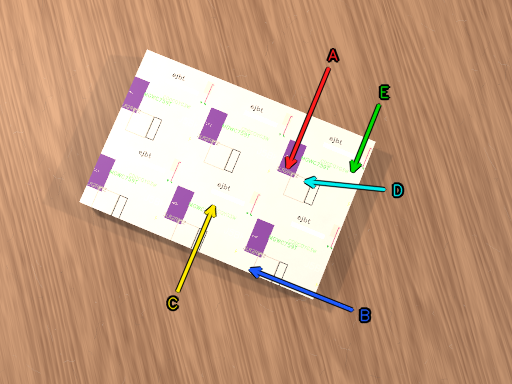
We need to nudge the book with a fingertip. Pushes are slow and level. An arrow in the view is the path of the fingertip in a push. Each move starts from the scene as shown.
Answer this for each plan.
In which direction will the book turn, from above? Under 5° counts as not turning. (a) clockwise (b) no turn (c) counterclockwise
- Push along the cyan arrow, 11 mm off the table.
b
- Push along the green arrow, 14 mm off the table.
a
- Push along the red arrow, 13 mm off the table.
a
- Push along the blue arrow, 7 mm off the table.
a
